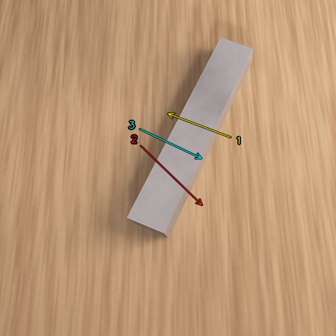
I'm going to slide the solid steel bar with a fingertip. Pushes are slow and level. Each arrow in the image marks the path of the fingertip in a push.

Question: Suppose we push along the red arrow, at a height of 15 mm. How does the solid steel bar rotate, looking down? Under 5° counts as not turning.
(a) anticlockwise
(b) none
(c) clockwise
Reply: a
